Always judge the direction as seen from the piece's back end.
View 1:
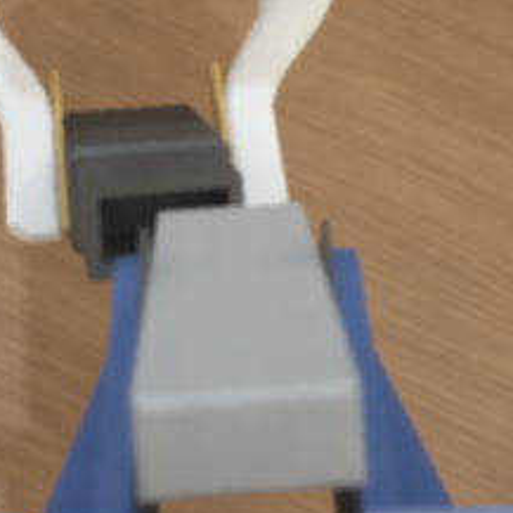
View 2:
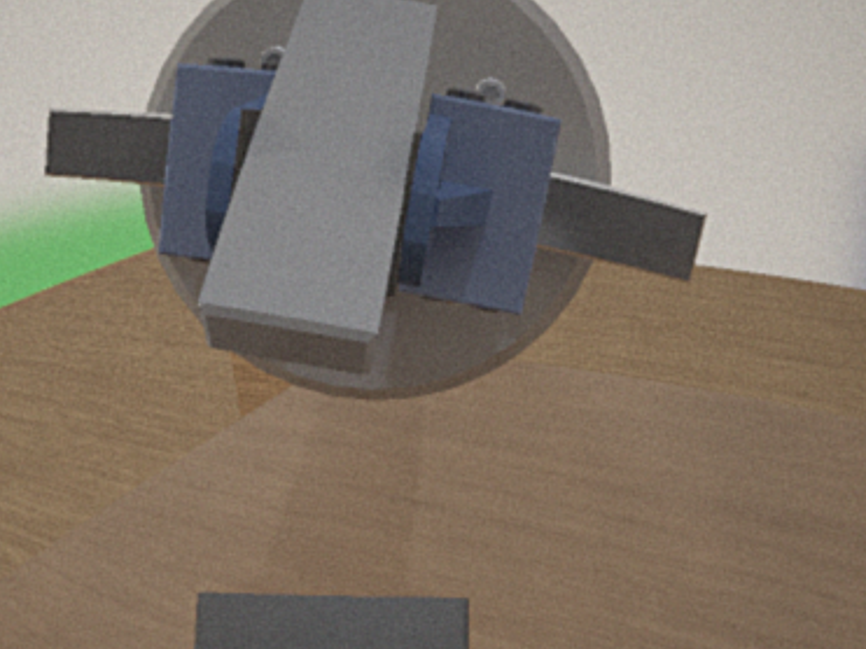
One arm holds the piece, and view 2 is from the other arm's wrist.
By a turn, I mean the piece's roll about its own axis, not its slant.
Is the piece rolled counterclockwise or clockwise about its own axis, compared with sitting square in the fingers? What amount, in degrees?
2.0° counterclockwise

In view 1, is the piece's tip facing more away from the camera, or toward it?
Away

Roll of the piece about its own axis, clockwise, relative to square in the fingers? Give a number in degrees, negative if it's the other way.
-2.0
